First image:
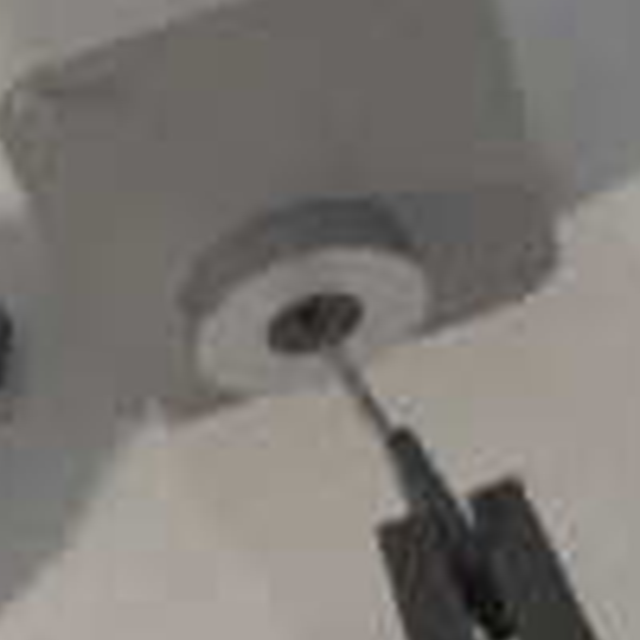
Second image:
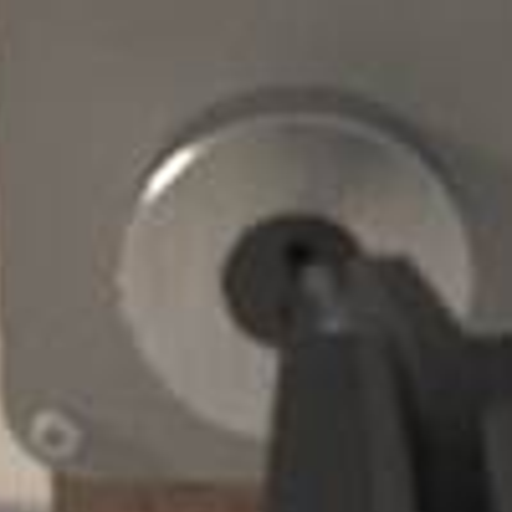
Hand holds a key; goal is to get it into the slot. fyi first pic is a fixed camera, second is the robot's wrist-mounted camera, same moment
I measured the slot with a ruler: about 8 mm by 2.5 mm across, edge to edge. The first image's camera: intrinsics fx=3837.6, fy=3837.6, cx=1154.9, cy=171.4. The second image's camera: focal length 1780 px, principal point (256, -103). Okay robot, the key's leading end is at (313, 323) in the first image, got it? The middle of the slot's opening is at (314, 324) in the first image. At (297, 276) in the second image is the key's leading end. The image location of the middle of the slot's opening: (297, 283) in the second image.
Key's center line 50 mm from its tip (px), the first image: (474, 576)
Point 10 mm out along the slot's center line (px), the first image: (336, 382)
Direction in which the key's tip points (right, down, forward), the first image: [-0.53, -0.62, 0.58]
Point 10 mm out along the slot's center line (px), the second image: (299, 334)
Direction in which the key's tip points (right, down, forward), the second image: [-0.15, -0.10, 0.98]
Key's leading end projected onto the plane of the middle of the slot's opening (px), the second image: (296, 274)
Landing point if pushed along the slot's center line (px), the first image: (312, 320)

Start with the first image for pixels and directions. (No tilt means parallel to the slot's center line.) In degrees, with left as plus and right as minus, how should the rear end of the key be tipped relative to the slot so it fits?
+9°

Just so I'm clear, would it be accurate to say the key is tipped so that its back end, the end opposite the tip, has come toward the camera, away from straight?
Yes

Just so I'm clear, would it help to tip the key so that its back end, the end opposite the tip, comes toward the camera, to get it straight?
No

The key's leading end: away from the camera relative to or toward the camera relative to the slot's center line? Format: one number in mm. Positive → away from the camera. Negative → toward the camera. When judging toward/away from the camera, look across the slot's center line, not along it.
-1
